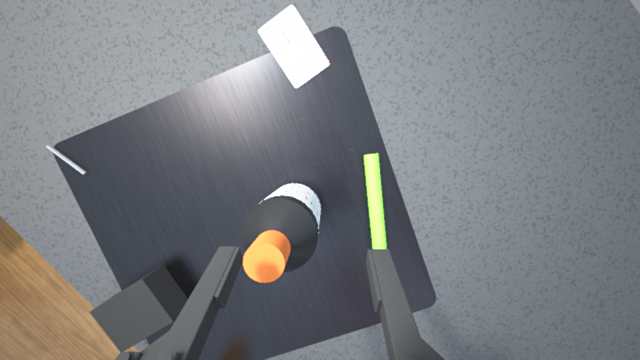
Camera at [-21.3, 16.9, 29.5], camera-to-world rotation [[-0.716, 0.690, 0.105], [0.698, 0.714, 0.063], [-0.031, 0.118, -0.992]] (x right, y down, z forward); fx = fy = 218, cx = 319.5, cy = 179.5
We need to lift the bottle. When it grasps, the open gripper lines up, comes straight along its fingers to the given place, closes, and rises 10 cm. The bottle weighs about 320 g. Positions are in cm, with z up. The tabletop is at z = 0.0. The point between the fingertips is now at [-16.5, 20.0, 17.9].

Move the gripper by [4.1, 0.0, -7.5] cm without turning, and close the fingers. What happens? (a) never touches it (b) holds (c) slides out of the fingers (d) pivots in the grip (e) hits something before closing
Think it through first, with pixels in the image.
Open fingertips: [243, 245] and [318, 247]
Their height above the table: 10.4 cm
Way in: clear.
The fingers overlap it by 2.5 cm from their tips.
Width at the pads: 6.4 cm
Once gripped, the pads press on it about 15° from head-on.
Weight: about 320 g
Center of mass: [288, 220]
The pads can hold that.
Answer: b
